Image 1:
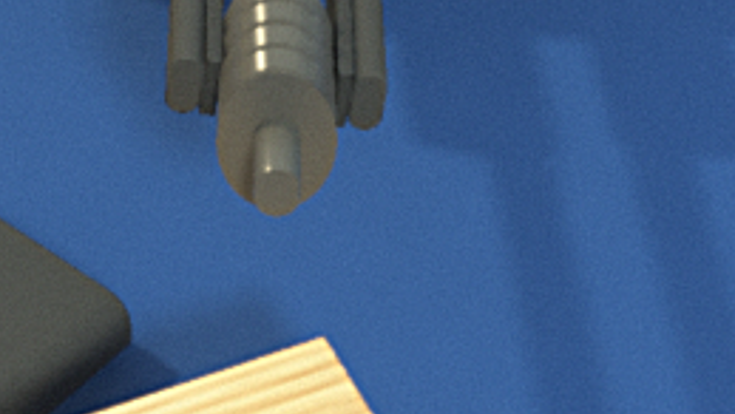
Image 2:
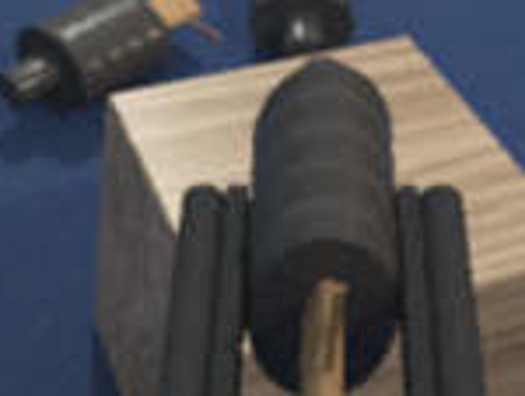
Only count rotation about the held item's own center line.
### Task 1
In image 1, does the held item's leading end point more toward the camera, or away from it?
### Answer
Toward
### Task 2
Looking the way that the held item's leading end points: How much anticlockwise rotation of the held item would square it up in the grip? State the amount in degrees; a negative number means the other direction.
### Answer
5.6
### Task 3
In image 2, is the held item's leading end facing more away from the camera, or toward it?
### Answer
Away
